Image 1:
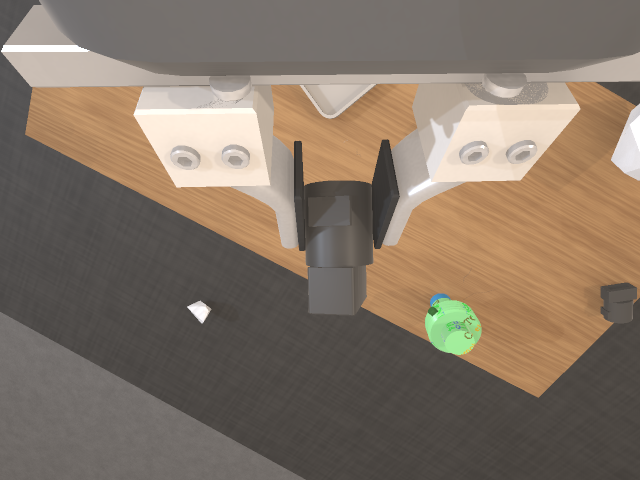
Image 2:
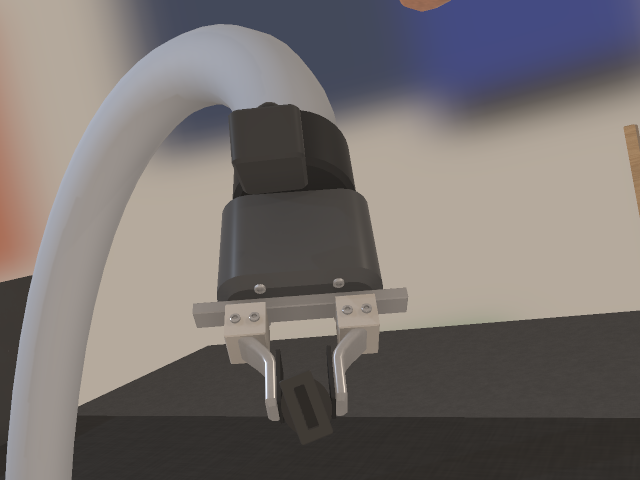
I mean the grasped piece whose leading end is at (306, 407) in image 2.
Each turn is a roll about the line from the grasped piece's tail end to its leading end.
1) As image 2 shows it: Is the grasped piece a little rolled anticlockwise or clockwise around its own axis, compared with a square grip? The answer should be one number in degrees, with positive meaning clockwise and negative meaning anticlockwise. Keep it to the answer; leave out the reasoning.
-17
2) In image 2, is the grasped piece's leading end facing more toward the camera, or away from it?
Toward
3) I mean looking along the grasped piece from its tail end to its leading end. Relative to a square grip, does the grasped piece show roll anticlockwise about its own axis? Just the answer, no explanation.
No
